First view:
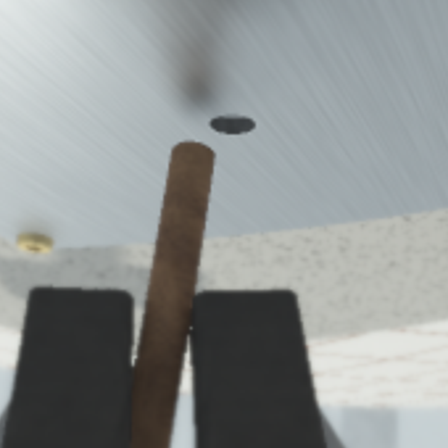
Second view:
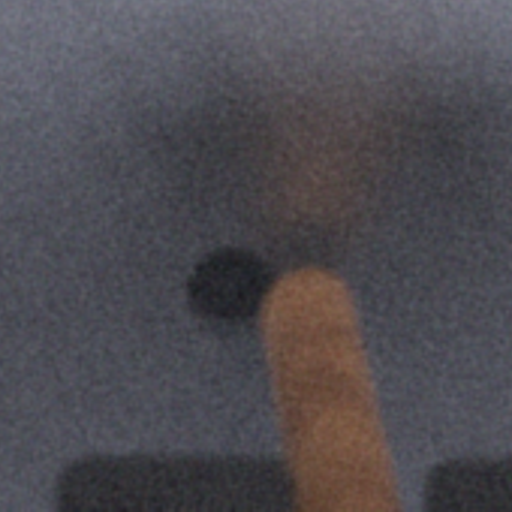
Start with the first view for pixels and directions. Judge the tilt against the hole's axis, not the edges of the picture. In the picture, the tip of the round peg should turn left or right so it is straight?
left
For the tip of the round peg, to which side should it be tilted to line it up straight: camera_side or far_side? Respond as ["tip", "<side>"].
["tip", "camera_side"]
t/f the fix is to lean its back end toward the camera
false
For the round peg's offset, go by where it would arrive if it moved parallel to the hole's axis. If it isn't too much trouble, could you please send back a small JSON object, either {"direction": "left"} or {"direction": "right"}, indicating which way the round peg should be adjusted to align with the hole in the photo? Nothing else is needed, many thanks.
{"direction": "right"}
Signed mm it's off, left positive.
3.5 mm
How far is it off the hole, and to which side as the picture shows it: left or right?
3.5 mm to the left
